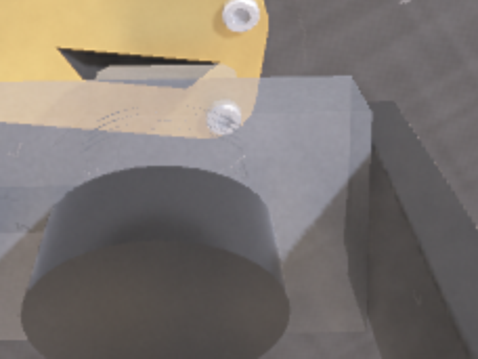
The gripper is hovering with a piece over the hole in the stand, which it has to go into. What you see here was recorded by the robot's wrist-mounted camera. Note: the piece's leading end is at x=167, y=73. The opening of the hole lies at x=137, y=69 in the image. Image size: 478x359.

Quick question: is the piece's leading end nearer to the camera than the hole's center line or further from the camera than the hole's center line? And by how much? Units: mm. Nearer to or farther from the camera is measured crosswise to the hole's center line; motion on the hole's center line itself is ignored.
nearer, 2.0 mm

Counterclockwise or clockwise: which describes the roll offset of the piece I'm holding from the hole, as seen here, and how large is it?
Counterclockwise, 7°.

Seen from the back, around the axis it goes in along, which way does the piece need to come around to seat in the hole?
Clockwise

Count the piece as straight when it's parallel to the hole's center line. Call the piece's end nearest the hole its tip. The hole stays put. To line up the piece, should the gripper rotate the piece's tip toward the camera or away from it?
Rotate the tip 9° toward the camera.

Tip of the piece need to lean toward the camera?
Yes
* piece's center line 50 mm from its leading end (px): x=157, y=285
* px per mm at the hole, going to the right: 5.6
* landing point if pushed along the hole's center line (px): x=167, y=60
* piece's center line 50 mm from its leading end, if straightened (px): x=167, y=354
